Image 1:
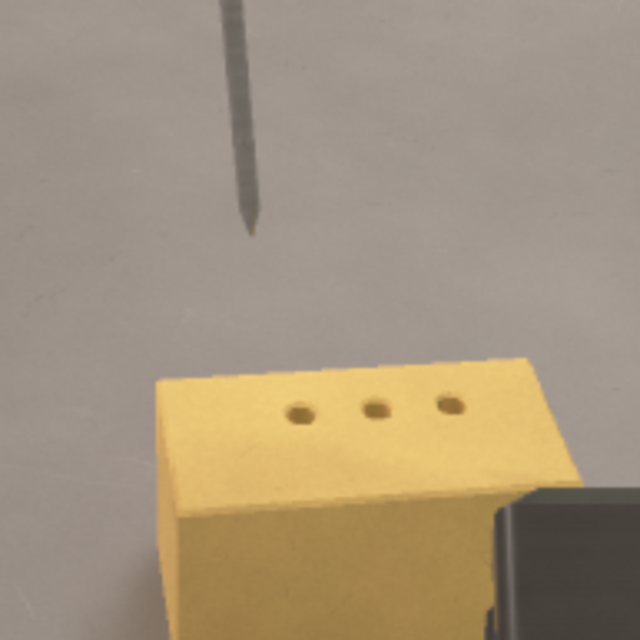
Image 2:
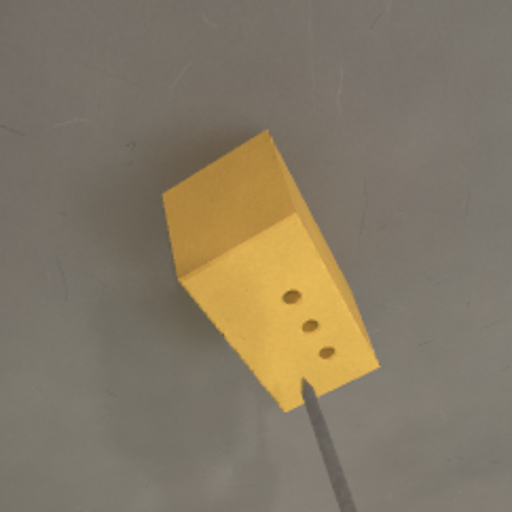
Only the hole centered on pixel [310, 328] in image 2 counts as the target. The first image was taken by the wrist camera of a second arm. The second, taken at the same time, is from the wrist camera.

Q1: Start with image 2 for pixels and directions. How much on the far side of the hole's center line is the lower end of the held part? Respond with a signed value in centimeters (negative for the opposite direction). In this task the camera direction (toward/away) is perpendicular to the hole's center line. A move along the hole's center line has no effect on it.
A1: -1.6
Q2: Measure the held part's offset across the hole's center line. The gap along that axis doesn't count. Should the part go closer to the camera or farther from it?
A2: Farther
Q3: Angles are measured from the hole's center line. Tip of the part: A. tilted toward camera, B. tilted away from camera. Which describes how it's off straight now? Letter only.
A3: B
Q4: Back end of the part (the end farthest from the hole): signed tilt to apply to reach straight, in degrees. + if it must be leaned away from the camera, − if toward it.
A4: 6°
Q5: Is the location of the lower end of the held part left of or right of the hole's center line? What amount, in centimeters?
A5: 0.4 cm left
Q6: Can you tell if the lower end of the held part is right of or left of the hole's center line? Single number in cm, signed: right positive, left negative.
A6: -0.4
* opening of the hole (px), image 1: (377,408)
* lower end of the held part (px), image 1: (252,236)
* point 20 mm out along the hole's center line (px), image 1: (390,276)
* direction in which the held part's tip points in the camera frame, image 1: [0.03, 0.80, 0.60]
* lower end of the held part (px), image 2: (303,377)
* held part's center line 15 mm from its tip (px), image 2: (323,437)
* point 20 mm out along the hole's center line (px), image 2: (332,397)
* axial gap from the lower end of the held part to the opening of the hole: 2.7 cm
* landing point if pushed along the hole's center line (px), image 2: (273,277)
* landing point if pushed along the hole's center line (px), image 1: (245,421)
